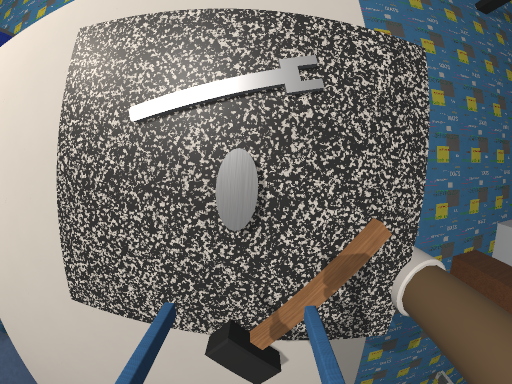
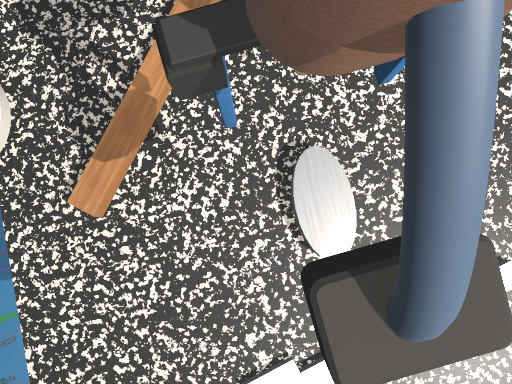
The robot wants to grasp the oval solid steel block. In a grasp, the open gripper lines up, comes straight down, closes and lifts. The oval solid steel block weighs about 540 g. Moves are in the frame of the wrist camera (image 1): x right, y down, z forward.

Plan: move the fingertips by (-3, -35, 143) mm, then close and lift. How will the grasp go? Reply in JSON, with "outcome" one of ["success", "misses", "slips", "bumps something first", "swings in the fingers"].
{"outcome": "slips"}

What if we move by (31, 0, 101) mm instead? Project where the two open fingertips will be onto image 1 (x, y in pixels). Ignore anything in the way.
(241, 262) and (315, 261)

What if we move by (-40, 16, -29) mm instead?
(96, 345) and (225, 368)
